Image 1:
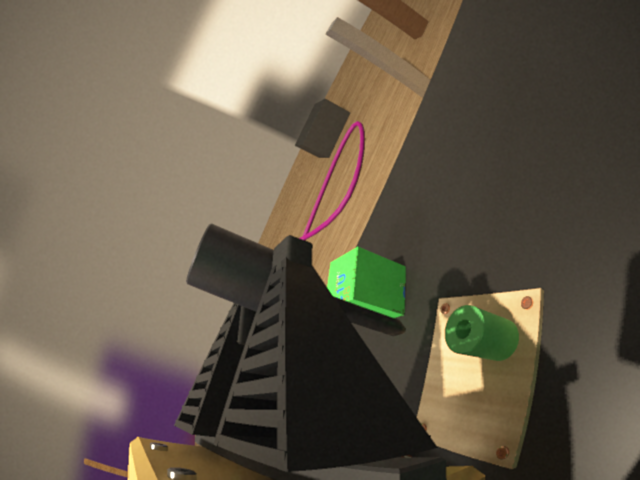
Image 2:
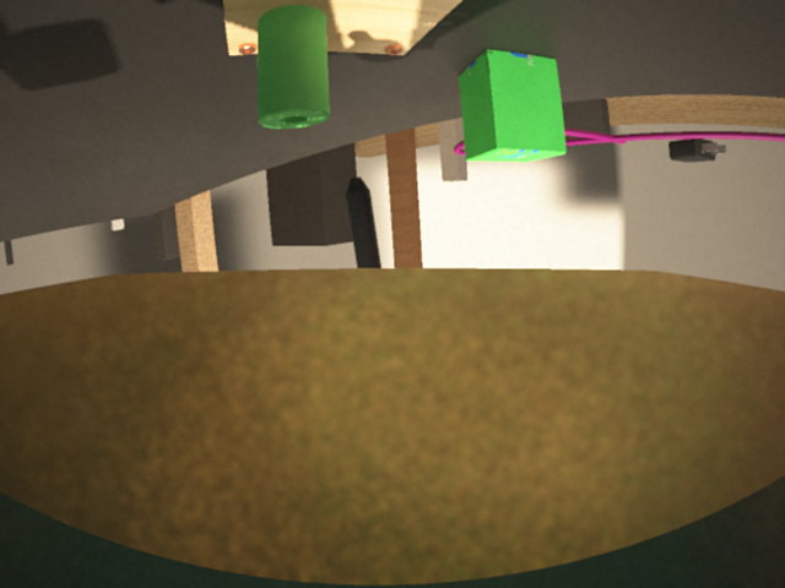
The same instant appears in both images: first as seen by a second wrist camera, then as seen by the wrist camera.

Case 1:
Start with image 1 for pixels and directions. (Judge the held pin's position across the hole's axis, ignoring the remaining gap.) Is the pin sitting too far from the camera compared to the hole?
Yes
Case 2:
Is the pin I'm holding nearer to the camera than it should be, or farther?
It's farther than it should be.
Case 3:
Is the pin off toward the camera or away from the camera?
away from the camera
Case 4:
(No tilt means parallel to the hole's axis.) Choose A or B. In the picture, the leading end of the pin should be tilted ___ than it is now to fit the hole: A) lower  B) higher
B
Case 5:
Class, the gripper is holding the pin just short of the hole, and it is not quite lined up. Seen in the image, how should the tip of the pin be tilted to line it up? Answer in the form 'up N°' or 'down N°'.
up 3°
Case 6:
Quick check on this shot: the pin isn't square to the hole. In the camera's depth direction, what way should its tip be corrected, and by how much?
Away from the camera, 6°
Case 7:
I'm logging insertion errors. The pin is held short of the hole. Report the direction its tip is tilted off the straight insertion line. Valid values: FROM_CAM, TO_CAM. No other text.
TO_CAM
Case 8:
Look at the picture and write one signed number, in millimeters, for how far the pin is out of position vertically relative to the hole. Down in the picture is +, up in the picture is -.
+5.6 mm
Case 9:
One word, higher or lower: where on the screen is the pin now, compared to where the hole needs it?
lower
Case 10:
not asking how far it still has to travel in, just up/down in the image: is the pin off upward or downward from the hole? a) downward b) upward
a
